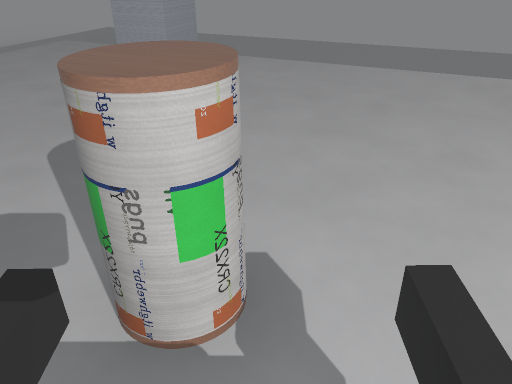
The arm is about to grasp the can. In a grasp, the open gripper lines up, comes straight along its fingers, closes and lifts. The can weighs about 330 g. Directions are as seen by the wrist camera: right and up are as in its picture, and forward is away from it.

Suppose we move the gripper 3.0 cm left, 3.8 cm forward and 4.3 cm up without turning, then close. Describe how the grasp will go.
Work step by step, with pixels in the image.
Open fingertips: (33, 166) and (294, 163)
Their height above the table: 8.0 cm
Way in: clear.
The fingers overlap it by 2.4 cm from their tips.
Width at the pads: 6.1 cm
Once gripped, the pads press on it about 20° from head-on.
Weight: about 330 g
Center of mass: (169, 195)
The pads can hold that.
Answer: It's held firmly, and lifts cleanly.
